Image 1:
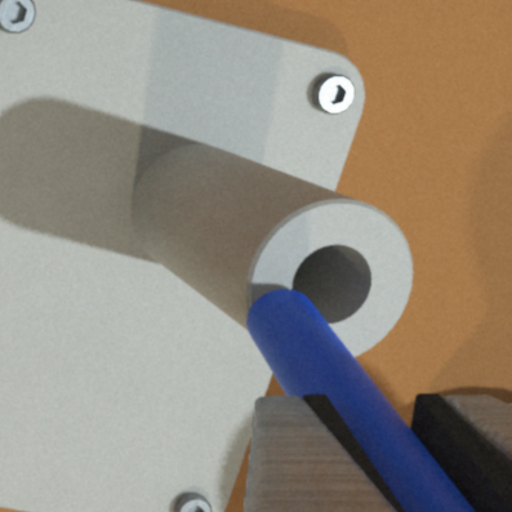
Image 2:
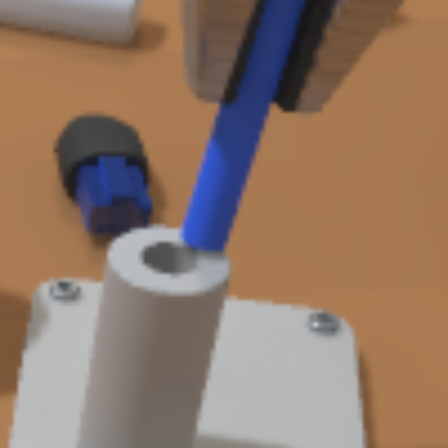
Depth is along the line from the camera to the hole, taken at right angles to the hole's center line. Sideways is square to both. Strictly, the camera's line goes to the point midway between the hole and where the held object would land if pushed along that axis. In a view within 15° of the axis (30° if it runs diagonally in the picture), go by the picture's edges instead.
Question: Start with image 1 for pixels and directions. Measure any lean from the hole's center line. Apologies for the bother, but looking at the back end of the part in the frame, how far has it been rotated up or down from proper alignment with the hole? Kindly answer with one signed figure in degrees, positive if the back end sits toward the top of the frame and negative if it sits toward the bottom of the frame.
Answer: -10.8°

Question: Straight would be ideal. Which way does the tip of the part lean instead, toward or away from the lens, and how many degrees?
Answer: Away from the lens, 3.2°

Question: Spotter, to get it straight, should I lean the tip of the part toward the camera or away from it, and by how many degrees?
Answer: Toward the camera, 3.2°

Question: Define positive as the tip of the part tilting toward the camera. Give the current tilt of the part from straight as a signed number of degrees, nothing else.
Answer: -3.2

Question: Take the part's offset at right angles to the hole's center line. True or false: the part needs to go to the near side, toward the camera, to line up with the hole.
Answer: False

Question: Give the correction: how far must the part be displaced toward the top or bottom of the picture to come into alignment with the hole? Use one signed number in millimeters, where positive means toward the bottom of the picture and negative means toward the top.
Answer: -5.7 mm

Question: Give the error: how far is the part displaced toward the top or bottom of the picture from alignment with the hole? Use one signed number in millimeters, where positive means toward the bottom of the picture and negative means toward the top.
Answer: +5.7 mm

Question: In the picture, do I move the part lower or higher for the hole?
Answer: Move it higher in the picture.
